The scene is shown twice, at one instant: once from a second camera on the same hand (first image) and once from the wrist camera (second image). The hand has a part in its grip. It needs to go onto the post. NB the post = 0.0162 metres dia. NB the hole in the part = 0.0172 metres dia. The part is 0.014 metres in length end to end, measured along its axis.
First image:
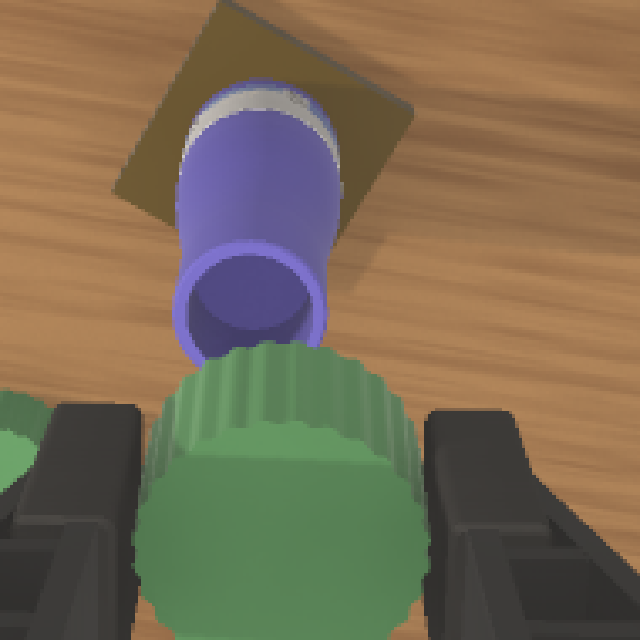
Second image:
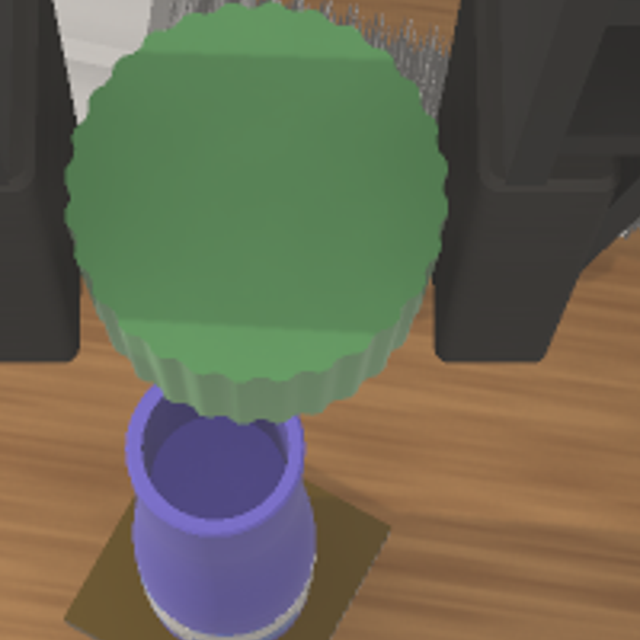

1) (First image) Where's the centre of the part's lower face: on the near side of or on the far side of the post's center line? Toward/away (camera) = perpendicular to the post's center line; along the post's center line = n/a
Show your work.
The first image: leading end at (283, 465), post at (249, 315)
The second image: leading end at (257, 254), post at (215, 447)
Let g be the gap along the axis, d the offset away from the first image's camera, and s the offset to the right in the first image
s ≈ 3.8 mm
In the first image it looks 12.2 mm out along the axis: 0.33 g + 0.94 d - 0.03 s = 12.2
In the second image it looks 12.4 mm out along the axis: 0.24 g - 0.96 d - 0.13 s = 12.4
Solving: g = 44.1 mm, d = -2.4 mm
=> near side

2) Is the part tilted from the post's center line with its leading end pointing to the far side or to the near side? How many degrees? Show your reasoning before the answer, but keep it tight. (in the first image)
Leading end at (283, 465)
10 mm back along its center line: (282, 526)
If it were straight, that would be at (282, 517)
The difference has a component of 9.1 px to the far side
At about 11.58 px/mm, that's 9.1 / 11.58 = 0.8 mm
Its rear end leans asin(0.8 / 10) = 5° that way, so its leading end points to the near side
=> 5° to the near side

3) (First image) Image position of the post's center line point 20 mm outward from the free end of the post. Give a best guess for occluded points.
(244, 385)

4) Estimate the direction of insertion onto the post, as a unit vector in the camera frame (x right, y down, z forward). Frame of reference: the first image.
[0.00, -0.36, 0.93]

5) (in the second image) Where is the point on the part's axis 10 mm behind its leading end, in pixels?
(256, 211)

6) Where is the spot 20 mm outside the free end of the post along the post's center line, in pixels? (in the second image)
(209, 386)

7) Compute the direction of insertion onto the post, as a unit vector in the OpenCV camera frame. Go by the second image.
[0.00, 0.11, 0.99]

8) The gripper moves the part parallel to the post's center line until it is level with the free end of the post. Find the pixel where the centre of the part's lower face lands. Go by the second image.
(258, 421)

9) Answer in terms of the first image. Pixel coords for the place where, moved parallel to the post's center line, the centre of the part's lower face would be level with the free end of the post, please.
(287, 294)

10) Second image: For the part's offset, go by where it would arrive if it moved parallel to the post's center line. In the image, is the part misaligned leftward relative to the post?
No

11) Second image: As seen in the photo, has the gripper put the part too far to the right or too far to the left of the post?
It has put it too far to the right.
